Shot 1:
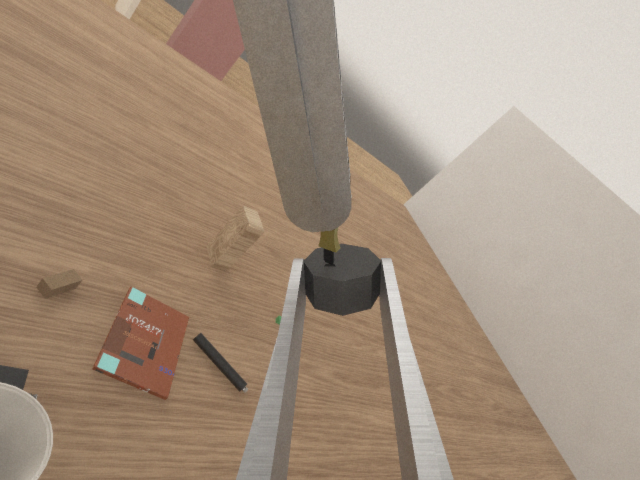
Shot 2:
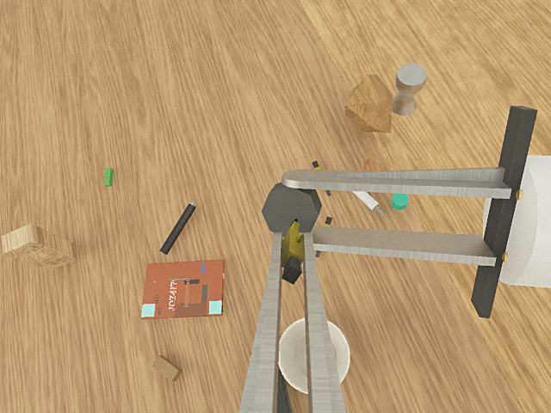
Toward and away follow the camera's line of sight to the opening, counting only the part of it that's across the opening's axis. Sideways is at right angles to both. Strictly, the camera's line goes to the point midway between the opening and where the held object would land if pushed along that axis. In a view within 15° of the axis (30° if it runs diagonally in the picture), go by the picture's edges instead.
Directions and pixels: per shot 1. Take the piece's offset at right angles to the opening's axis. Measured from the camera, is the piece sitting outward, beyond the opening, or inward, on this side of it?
Outward
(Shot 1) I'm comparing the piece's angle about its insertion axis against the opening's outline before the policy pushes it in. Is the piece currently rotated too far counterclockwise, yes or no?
No.
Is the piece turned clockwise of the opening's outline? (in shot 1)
Yes.
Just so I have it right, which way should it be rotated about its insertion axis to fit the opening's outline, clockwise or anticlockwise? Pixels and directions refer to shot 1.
Anticlockwise
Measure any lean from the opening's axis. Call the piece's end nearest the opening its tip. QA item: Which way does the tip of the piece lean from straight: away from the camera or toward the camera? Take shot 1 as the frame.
The tip leans 10° away from the camera.
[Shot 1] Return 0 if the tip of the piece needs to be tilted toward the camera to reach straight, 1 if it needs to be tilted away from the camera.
0
